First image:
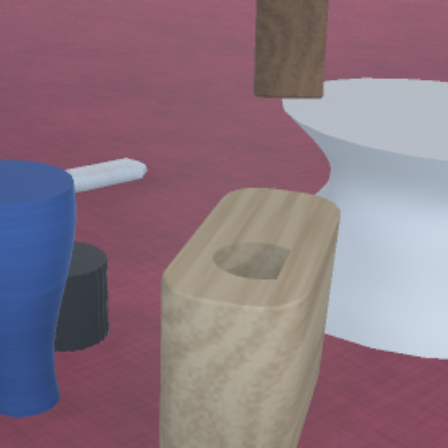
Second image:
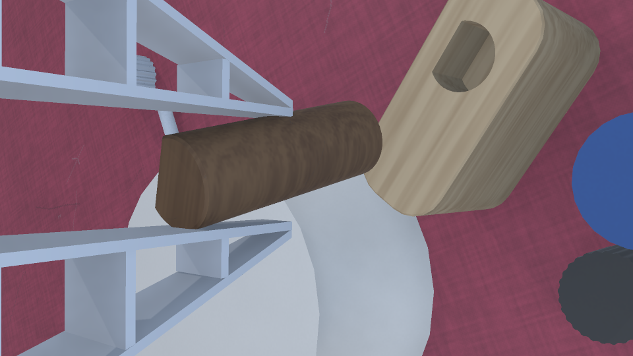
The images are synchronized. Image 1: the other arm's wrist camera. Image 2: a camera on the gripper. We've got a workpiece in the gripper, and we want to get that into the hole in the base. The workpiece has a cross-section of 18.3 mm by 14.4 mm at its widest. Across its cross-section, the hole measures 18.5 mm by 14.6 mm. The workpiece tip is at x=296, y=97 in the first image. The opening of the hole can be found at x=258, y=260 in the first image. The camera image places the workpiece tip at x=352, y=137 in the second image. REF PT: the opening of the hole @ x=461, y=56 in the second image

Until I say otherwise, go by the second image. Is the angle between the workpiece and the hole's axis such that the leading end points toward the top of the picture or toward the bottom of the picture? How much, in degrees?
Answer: 12 deg up
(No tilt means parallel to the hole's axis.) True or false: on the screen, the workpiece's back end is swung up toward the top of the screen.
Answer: False
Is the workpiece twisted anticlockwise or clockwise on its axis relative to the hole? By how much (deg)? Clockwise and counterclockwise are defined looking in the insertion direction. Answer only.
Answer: 11 deg anticlockwise
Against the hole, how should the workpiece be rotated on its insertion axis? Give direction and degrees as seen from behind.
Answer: Clockwise 11°
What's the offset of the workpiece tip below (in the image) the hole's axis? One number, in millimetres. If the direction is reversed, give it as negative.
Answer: +24.6
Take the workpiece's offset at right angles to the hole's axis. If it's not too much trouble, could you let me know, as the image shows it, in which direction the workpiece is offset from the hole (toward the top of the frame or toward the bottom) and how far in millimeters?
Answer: Toward the bottom of the frame, 24.6 mm
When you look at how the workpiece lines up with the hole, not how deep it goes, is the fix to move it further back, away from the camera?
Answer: No
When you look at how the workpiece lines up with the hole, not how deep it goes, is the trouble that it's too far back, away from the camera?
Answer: Yes
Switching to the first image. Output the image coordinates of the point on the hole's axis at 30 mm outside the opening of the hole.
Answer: x=271, y=108
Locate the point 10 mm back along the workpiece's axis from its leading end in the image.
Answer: x=298, y=46
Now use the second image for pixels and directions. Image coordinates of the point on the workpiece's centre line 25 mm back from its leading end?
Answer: x=282, y=156
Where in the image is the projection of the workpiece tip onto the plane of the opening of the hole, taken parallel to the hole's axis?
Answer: x=409, y=141
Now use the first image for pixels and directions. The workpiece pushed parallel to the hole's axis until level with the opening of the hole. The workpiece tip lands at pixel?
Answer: x=284, y=216
